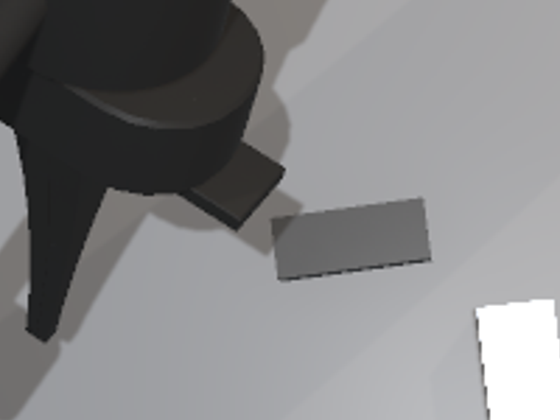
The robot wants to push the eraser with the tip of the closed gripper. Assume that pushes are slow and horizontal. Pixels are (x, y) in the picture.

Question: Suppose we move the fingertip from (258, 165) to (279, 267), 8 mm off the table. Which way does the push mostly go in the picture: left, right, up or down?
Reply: down

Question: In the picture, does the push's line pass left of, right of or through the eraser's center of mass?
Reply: Left of it

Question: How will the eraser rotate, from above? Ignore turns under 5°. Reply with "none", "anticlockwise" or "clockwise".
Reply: anticlockwise
